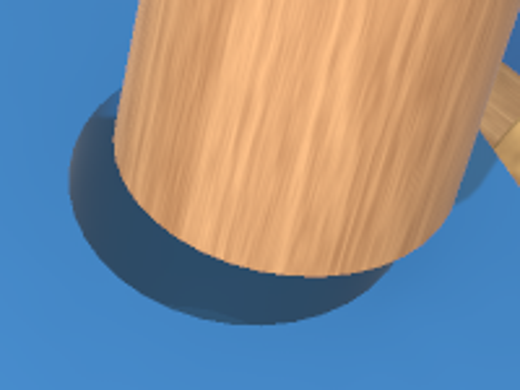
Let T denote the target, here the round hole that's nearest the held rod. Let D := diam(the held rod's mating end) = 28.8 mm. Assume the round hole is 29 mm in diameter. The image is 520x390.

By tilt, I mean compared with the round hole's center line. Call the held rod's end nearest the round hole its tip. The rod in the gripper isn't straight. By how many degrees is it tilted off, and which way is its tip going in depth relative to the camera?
8°, tip toward the camera
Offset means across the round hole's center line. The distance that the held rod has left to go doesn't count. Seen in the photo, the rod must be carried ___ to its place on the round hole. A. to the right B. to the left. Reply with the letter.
B
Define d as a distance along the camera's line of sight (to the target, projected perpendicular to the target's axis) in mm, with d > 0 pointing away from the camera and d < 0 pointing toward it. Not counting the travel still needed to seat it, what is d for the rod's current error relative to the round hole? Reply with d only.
2
